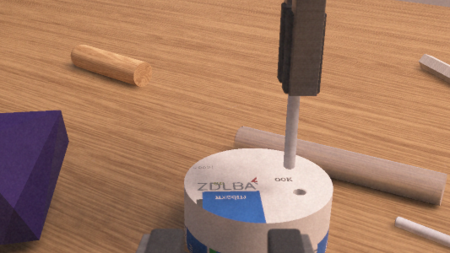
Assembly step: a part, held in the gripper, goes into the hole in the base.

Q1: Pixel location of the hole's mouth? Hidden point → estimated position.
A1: (299, 191)
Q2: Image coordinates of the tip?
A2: (288, 167)
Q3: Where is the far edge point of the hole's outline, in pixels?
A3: (299, 188)
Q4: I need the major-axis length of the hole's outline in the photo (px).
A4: 13
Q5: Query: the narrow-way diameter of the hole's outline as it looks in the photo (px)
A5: 7
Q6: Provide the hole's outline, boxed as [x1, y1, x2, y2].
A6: [293, 188, 306, 194]
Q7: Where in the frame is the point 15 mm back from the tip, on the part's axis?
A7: (291, 133)
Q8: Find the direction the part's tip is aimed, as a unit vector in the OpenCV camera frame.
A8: [-0.03, 0.92, 0.38]
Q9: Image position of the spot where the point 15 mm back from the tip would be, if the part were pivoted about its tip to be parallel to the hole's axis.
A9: (291, 133)
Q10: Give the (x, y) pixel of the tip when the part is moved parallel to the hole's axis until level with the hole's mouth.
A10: (287, 191)
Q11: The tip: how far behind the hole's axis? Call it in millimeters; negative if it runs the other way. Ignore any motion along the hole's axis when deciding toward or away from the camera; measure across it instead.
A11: -1
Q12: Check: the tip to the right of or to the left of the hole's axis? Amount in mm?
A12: 5 mm left
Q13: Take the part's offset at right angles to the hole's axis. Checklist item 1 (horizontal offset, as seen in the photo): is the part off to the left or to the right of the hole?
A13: Left
